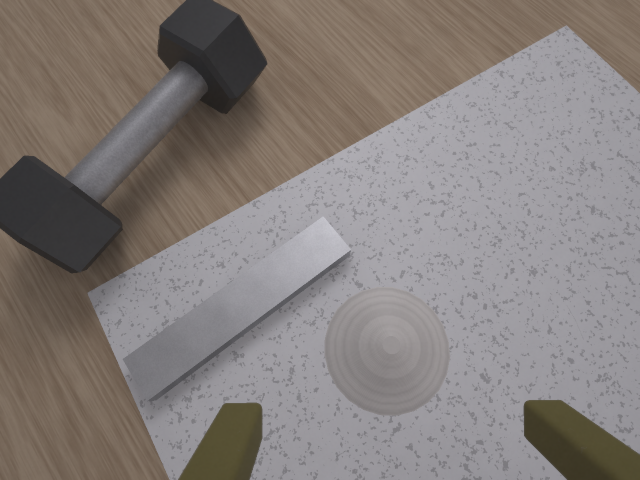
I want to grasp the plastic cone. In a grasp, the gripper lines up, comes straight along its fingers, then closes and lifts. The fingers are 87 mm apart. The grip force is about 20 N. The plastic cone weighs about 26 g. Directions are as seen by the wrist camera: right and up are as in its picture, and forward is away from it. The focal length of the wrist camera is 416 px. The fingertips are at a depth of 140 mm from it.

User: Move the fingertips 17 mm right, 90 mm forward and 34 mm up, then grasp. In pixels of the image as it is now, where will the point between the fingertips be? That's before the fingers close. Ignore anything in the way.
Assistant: (394, 288)

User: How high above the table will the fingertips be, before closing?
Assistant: 21 mm

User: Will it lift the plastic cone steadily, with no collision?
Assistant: No
